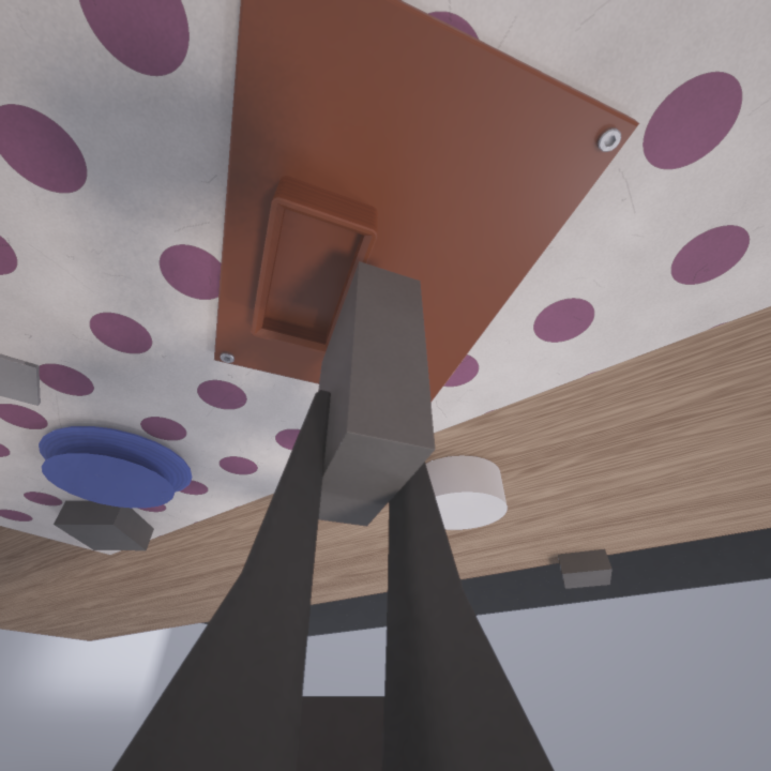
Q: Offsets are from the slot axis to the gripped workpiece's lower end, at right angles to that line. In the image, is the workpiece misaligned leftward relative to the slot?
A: No
